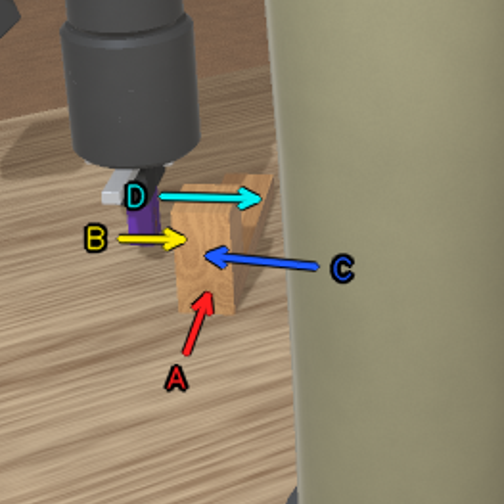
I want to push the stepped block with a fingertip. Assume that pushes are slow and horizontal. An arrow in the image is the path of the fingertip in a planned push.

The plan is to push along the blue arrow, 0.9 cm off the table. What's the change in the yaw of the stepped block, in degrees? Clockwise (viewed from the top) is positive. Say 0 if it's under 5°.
8
